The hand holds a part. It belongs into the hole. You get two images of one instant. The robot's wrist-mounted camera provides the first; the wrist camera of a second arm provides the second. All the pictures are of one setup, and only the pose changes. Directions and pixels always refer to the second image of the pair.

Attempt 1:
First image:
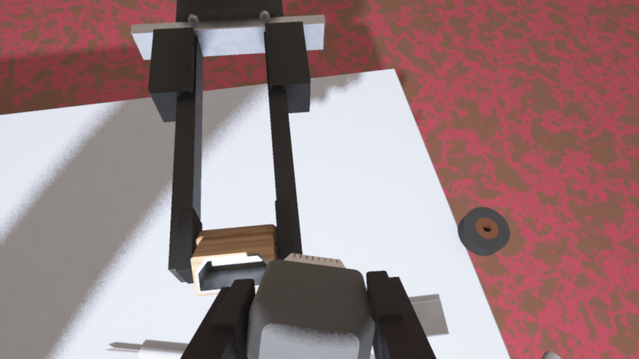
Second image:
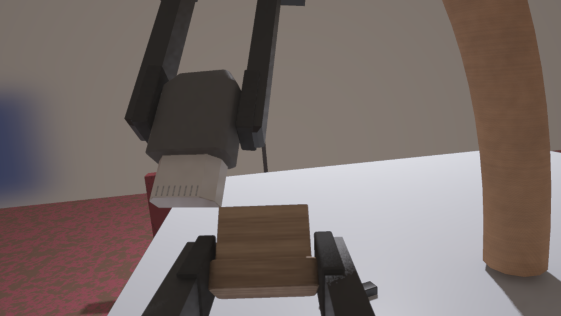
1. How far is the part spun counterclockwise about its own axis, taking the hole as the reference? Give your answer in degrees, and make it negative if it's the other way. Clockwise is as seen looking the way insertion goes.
-11

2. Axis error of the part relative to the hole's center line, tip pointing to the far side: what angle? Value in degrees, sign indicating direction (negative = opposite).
5

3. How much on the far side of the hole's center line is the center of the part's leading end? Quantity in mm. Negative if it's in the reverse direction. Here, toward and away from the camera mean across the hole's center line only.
5
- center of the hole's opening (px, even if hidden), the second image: [264, 213]
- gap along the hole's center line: 5 mm

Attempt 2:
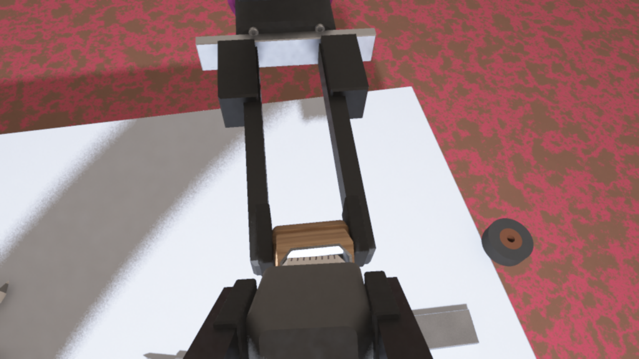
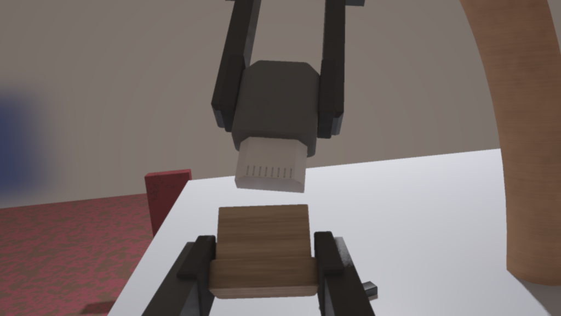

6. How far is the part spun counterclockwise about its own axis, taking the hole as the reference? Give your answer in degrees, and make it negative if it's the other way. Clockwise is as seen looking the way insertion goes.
0

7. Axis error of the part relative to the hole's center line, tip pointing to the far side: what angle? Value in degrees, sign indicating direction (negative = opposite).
1

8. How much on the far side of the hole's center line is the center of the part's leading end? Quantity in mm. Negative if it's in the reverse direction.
-1
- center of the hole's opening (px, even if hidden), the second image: [264, 213]
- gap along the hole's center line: 10 mm

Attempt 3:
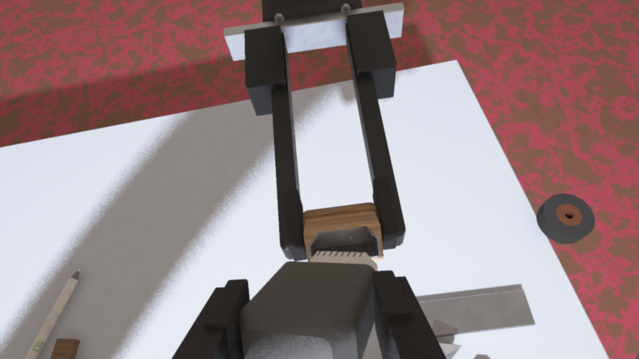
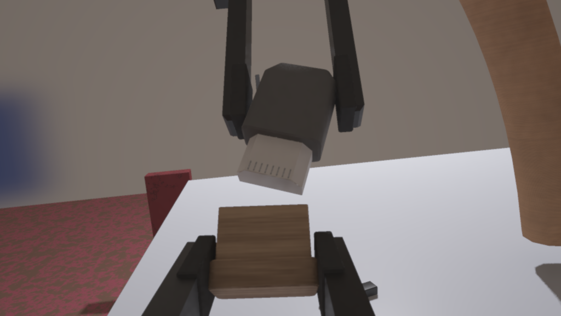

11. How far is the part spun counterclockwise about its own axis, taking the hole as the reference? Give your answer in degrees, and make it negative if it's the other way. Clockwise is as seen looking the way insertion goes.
-3

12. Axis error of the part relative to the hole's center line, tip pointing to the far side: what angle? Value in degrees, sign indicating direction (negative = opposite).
1

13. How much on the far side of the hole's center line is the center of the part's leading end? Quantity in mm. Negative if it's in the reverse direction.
2
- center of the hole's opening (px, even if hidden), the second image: [264, 213]
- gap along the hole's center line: 12 mm

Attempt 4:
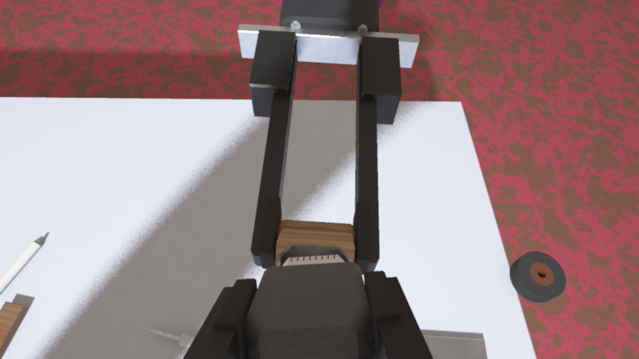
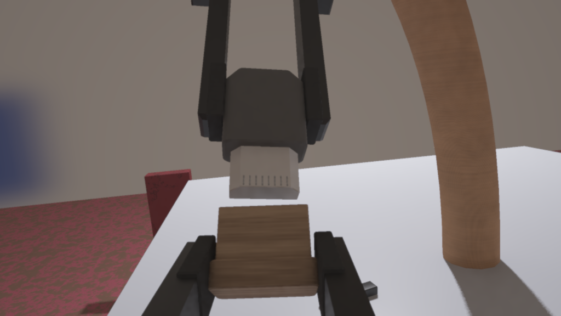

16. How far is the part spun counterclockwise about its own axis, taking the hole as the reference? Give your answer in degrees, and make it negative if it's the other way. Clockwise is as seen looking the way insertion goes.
7

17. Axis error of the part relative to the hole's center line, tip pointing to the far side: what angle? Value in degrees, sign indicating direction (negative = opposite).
0

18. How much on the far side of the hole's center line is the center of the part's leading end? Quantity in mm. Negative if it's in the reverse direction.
0
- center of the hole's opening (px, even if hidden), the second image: [264, 213]
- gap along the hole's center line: 7 mm
